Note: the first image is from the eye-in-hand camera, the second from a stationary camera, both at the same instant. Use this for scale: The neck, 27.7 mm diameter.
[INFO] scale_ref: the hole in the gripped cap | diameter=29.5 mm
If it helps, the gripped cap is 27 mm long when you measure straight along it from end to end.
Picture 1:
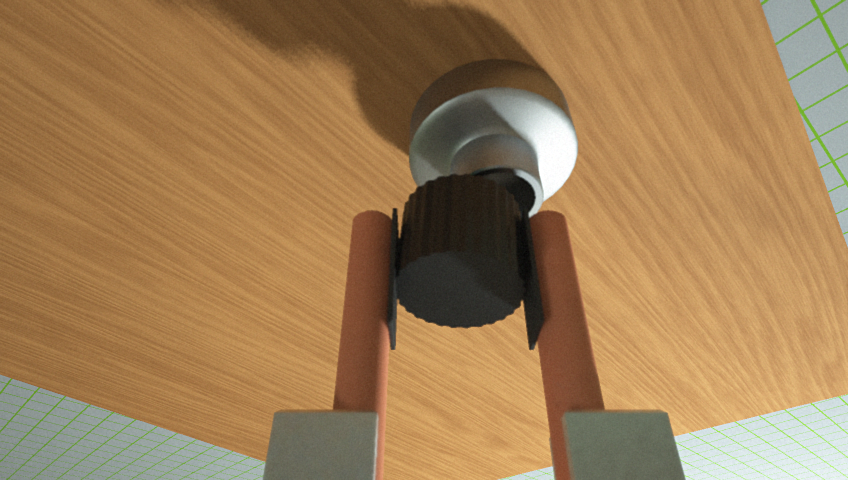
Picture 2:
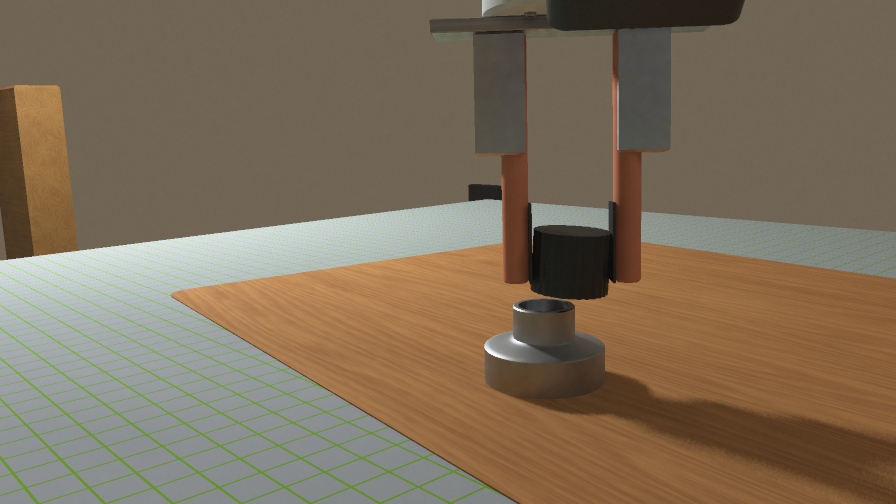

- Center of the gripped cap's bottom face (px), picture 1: [461, 217]
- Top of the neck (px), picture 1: [497, 201]
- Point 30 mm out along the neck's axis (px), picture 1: [507, 281]
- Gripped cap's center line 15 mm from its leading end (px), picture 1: [460, 256]
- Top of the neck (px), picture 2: [543, 305]
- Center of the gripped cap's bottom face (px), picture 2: [568, 290]
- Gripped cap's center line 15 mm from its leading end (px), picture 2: [571, 257]
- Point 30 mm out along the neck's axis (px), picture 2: [543, 238]
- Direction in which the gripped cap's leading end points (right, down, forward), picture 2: [-0.04, 0.98, 0.17]
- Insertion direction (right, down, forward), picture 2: [0.03, 0.99, 0.17]
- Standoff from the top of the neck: 6.3 mm
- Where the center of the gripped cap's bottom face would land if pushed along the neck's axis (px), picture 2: [568, 304]
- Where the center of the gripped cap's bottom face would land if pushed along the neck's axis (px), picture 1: [460, 202]
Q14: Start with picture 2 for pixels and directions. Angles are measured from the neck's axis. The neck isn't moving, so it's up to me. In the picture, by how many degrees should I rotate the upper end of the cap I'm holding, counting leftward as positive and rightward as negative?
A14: 4°
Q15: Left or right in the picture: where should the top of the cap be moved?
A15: Left
